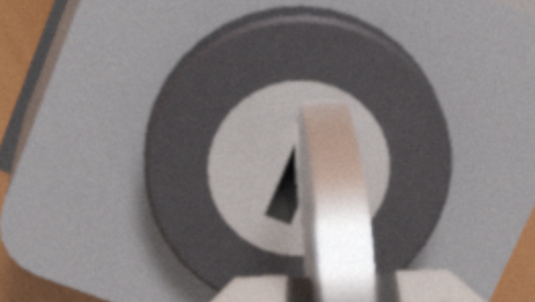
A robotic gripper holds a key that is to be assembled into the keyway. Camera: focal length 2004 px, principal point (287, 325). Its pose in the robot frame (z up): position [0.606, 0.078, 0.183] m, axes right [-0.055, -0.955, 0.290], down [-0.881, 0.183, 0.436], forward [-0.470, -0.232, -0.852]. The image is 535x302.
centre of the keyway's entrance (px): (299, 169)
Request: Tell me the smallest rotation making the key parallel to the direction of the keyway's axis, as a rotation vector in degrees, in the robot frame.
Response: [1, 2, 0]
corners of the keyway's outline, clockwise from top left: (307, 112), (335, 122), (290, 225), (263, 215)
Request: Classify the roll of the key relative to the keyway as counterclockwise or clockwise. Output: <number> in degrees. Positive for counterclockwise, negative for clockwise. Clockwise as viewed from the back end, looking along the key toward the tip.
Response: 25
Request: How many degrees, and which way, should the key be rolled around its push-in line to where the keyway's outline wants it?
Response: 25° clockwise.
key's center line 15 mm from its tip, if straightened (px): (322, 217)
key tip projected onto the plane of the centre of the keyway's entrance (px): (301, 132)
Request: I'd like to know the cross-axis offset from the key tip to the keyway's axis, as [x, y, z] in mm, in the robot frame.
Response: [-3.1, 0.5, 0.3]
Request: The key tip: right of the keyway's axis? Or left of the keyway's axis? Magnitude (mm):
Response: 0.9 mm right
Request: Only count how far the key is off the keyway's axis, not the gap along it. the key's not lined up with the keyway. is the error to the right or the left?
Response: to the right
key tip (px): (307, 157)
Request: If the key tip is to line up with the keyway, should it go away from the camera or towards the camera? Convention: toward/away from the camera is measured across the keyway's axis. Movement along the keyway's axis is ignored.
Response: away
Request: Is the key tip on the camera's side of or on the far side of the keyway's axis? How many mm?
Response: 3.1 mm to the camera's side
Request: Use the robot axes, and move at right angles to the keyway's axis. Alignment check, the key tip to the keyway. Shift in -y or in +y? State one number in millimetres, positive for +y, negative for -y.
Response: 0.5
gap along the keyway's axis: 7.4 mm
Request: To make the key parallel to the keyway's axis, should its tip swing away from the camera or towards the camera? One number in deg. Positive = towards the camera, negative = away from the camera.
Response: -2
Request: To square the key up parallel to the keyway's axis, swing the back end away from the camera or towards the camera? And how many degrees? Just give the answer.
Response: 2 degrees towards
